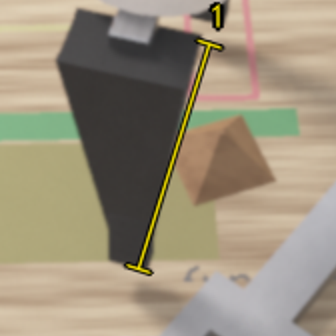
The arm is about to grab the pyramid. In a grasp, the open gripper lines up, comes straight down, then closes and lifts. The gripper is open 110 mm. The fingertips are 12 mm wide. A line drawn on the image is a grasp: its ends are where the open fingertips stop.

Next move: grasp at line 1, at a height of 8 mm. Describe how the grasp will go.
It slips out of the fingers as they lift.
